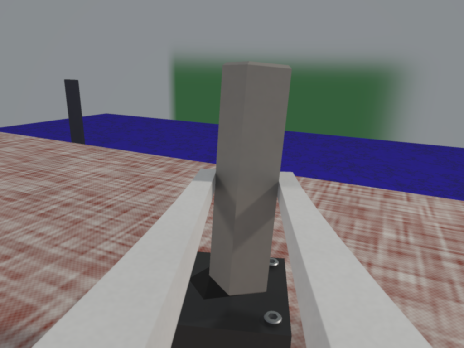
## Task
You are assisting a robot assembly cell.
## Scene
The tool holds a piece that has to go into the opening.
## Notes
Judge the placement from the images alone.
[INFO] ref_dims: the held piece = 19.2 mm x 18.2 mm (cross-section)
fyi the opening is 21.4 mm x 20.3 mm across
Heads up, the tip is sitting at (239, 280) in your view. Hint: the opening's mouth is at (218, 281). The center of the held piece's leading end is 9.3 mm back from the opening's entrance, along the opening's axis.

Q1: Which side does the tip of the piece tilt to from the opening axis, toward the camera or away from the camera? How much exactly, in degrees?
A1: 3° toward

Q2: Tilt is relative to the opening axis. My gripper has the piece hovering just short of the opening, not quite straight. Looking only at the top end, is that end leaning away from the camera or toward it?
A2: Away from the camera.

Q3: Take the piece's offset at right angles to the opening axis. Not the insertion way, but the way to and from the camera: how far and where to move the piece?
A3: 12.4 mm farther from the camera

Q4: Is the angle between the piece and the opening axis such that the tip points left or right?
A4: Left

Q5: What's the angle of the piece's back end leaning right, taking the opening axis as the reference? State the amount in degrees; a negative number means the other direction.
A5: 3

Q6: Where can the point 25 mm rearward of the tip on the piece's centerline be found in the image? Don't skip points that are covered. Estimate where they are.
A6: (246, 207)

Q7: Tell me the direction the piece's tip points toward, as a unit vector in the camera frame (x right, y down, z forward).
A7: [-0.07, 0.97, 0.25]

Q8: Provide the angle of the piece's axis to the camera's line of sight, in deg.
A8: 58

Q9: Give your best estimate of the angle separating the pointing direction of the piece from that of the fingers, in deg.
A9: 93

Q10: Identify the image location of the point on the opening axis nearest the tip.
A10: (218, 259)

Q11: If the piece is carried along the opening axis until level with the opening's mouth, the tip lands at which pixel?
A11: (238, 304)

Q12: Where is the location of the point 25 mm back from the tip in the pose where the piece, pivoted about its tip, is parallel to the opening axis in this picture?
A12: (242, 209)
